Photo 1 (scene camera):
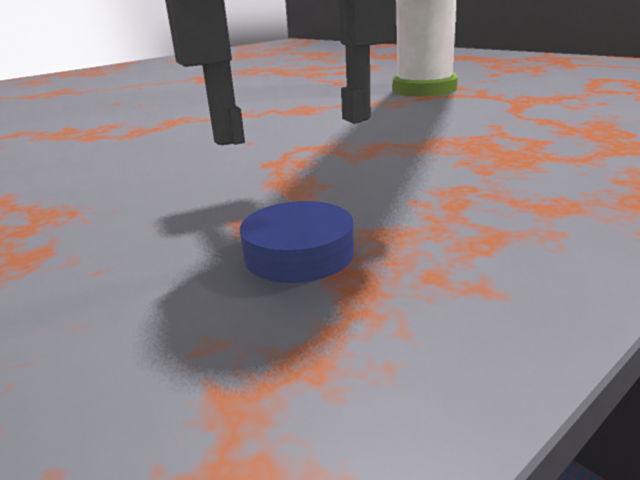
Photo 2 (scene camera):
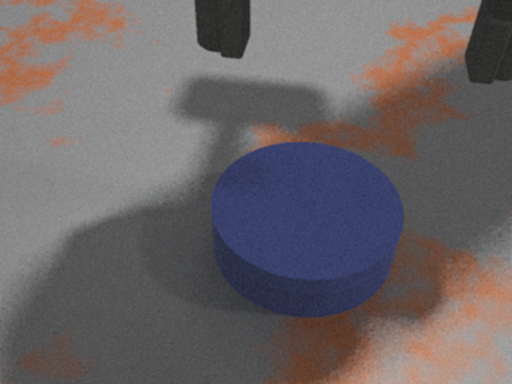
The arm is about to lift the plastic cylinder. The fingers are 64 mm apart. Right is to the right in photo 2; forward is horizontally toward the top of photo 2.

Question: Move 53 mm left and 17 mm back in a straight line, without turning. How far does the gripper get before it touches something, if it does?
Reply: All the way
